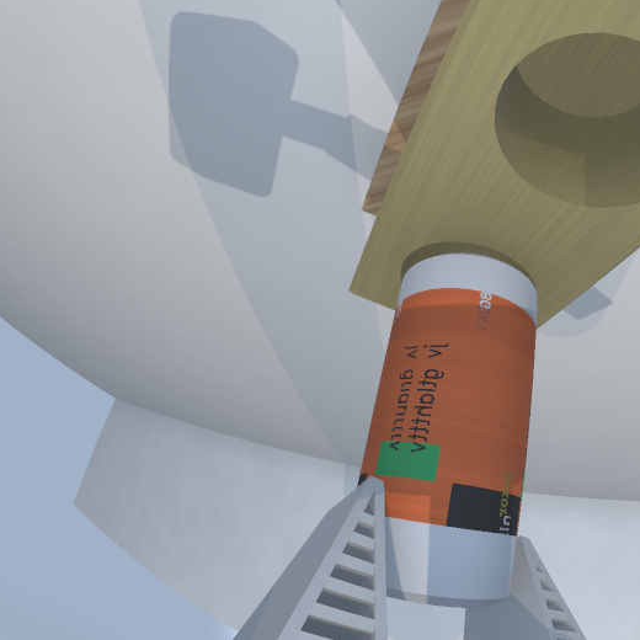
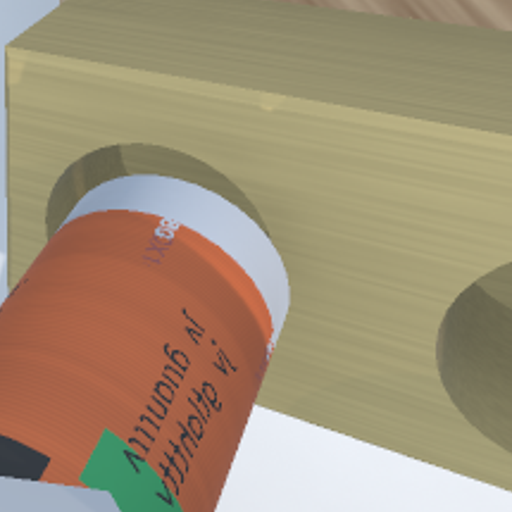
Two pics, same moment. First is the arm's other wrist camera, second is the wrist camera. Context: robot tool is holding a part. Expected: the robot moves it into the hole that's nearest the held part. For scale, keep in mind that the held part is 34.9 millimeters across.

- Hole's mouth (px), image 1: (467, 288)
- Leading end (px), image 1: (470, 288)
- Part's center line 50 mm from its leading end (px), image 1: (441, 485)
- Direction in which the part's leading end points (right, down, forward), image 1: [0.16, -0.86, 0.48]
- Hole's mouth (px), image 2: (152, 249)
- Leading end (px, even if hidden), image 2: (174, 263)
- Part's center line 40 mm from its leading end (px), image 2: (65, 463)
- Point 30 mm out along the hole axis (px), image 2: (79, 368)
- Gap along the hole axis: 2.8 mm
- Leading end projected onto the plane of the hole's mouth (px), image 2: (180, 254)
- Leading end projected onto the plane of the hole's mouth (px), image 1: (472, 280)
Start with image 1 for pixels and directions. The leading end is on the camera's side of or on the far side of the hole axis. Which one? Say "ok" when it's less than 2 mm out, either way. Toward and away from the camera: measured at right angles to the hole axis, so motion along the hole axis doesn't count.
Camera's side
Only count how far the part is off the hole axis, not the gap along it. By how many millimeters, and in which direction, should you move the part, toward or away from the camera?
4.3 mm away from the camera
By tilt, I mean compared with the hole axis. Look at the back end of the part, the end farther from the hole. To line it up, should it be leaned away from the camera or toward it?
Toward it
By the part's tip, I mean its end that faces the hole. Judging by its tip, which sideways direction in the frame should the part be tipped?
Right
